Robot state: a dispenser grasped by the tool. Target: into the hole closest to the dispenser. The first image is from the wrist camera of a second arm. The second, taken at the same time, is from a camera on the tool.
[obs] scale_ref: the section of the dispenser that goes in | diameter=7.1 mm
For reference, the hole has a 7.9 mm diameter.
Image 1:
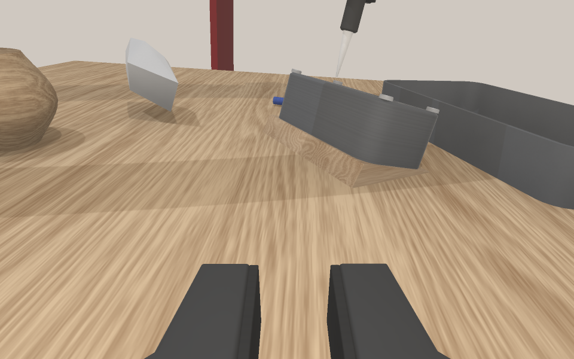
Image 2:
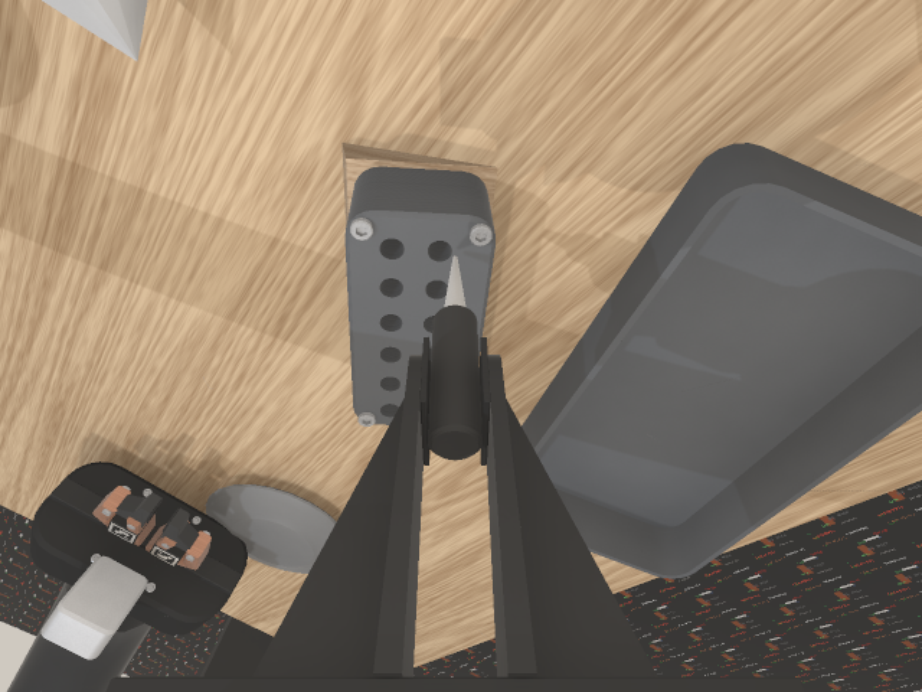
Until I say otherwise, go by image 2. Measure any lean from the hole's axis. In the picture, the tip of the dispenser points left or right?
right
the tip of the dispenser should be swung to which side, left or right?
left
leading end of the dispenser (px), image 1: [336, 77]
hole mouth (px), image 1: [330, 82]
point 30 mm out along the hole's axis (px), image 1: [342, 37]
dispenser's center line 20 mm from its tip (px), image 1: [344, 47]
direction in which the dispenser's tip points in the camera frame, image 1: [-0.22, 0.92, 0.31]
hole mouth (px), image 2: [439, 251]
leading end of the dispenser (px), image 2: [455, 257]
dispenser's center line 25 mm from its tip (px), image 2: [455, 307]
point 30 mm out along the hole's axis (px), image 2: [442, 309]
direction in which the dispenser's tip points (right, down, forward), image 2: [0.00, -0.66, 0.75]
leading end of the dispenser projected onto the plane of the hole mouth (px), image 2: [454, 250]
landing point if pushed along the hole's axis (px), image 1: [334, 83]
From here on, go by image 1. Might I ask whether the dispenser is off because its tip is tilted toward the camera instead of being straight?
No
